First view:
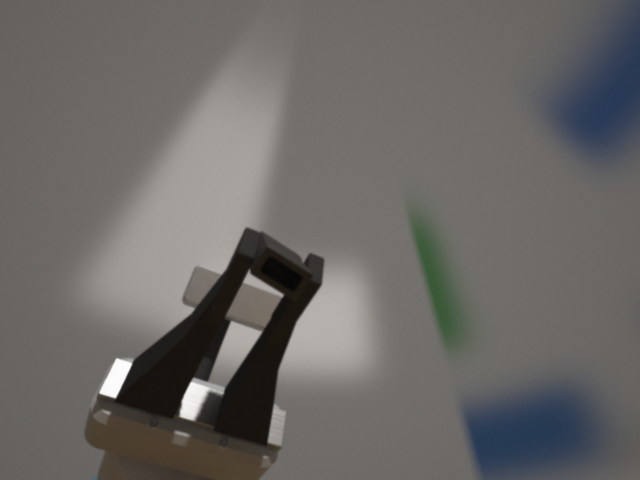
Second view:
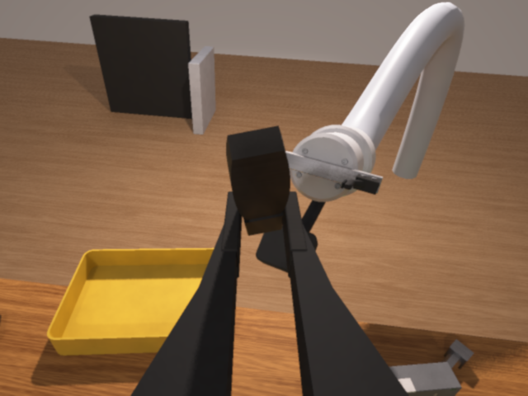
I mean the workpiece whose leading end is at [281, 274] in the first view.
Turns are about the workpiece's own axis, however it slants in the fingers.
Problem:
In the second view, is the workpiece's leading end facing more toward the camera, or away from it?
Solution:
Away

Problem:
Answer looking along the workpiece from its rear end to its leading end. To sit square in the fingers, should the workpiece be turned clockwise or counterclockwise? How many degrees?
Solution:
11° clockwise

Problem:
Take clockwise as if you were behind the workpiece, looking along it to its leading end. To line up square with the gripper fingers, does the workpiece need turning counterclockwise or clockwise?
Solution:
Clockwise
